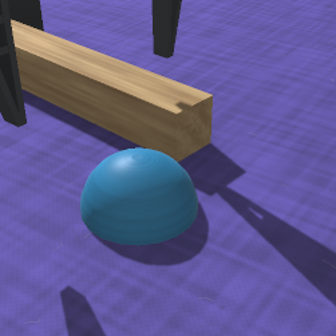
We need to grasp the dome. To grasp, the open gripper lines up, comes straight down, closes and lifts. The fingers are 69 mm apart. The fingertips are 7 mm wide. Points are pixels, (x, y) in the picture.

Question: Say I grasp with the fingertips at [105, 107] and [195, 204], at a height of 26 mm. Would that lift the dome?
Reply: No.
